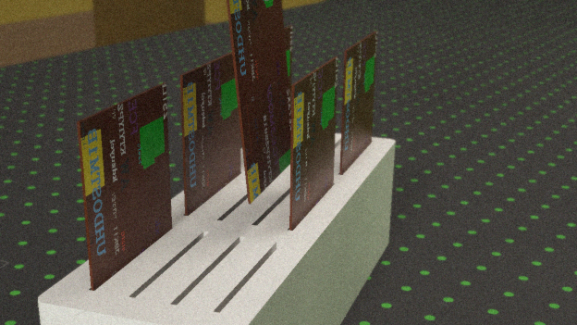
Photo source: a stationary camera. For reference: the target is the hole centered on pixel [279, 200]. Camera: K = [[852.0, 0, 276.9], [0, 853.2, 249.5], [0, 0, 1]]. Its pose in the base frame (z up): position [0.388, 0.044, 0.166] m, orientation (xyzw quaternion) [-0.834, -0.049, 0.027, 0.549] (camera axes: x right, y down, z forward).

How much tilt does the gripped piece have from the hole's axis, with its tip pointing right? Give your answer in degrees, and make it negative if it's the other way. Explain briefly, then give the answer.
Tip at [273, 180]
50 mm back along its center line: [260, 44]
If it were straight, that would be at [274, 44]
The difference has a component of 14.0 px left
At about 2.84 px/mm, that's 14.0 / 2.84 = 4.9 mm
Its top leans asin(4.9 / 50) = 6° that way, so its tip points right
So: 6
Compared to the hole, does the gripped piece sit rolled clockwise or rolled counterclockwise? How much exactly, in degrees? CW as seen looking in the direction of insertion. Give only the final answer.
counterclockwise, 2 degrees
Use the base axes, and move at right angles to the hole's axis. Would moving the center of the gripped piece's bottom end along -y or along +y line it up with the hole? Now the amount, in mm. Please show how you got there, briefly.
Move right ≈ 2.4 mm, along [0.99, 0.11, 0.00]
Move to the far side ≈ 6.9 mm, along [-0.11, 0.99, 0.00]
y: 2.4 × 0.11 + 6.9 × 0.99 = 7.1 mm
So: +y, 7.1 mm
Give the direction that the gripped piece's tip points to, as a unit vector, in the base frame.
[0.10, -0.02, -0.99]
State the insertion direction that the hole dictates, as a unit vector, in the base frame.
[0.00, 0.00, -1.00]
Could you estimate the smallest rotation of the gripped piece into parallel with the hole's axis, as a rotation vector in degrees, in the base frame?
[1, 6, 0]
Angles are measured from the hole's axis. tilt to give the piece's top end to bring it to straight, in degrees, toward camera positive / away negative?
+2°
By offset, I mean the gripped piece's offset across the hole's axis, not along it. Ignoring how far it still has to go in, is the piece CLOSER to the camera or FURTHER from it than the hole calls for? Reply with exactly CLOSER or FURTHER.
CLOSER
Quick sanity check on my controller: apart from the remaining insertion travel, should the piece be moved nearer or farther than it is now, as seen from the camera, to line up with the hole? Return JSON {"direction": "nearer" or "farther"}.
{"direction": "farther"}
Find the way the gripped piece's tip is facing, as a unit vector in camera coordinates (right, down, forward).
[0.09, 0.92, 0.37]
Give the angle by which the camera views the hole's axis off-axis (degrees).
70 degrees
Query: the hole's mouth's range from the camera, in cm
33.0 cm
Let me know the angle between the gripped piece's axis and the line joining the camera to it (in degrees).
73 degrees
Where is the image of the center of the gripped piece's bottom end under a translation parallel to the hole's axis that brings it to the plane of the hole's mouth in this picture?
[273, 206]
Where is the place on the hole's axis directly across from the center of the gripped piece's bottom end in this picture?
[279, 174]
